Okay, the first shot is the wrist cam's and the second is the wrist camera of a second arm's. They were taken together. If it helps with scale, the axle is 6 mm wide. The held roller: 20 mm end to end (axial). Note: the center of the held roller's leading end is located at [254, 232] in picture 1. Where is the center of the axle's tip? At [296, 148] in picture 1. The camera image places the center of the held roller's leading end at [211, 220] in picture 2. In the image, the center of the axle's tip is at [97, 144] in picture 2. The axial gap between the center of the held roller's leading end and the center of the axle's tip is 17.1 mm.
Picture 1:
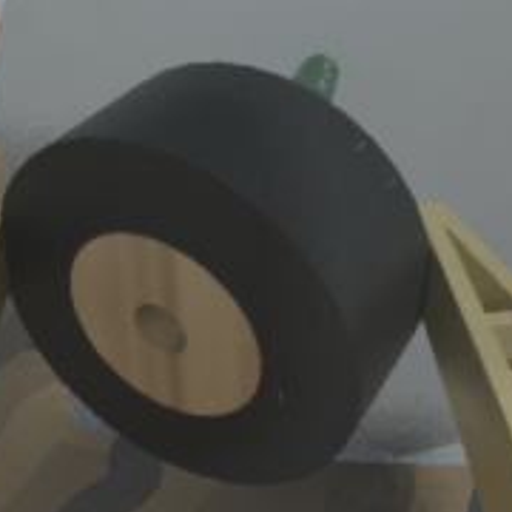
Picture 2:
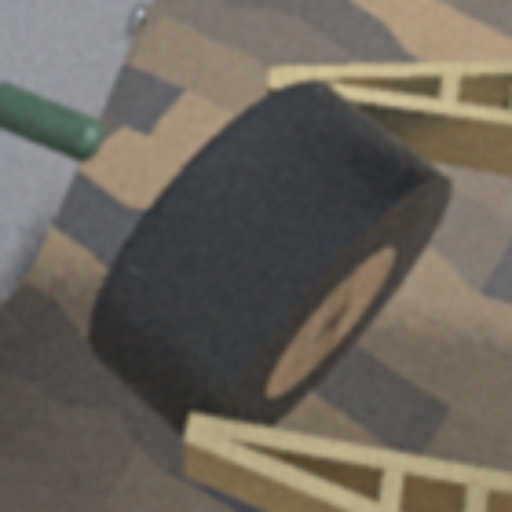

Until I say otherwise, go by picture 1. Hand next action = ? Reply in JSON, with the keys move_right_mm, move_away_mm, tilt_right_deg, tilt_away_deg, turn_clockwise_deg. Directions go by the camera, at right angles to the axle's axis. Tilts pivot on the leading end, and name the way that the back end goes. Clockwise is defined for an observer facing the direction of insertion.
{"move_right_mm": 1.6, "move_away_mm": -3.2, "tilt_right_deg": 17, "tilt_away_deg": -7, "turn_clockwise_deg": 0}

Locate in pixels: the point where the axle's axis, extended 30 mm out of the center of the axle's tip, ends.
[253, 279]

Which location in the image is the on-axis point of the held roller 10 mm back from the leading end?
[210, 278]

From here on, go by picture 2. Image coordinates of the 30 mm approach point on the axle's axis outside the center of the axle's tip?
[316, 234]

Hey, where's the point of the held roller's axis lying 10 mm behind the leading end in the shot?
[270, 271]

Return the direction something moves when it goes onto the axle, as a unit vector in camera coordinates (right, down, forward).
[-0.90, -0.38, 0.21]

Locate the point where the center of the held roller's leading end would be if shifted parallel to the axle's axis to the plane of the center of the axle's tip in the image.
[89, 169]

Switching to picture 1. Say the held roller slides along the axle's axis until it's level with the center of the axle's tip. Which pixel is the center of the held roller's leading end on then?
[278, 164]
